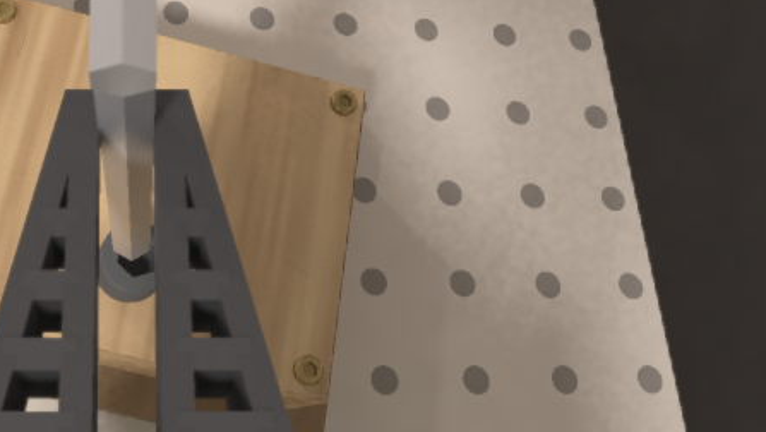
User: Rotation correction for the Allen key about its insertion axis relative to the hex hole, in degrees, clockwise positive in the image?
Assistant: +11

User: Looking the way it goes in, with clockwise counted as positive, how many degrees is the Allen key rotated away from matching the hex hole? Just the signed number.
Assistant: -11

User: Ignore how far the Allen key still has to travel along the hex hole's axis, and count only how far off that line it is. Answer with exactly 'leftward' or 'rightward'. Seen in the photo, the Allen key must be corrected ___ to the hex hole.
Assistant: rightward

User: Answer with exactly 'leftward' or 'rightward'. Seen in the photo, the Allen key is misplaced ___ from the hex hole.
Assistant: leftward

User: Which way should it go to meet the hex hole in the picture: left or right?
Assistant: Right

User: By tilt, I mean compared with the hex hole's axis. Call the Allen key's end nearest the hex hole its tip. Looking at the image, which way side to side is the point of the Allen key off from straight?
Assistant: Right

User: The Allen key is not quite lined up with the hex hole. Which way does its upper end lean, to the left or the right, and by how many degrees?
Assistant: To the left, 10°
